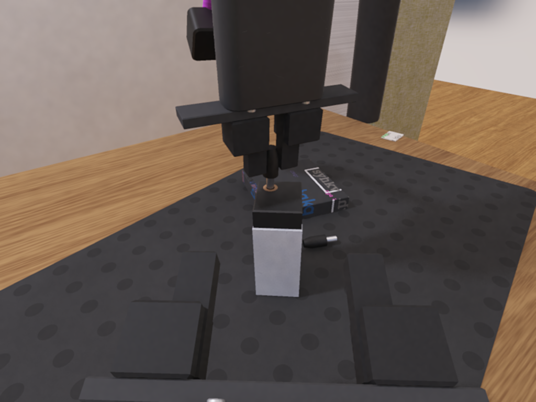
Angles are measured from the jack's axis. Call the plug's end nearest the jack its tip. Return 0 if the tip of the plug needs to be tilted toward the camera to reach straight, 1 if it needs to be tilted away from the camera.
0
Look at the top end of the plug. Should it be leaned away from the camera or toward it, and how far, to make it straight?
Away from the camera, 4 degrees
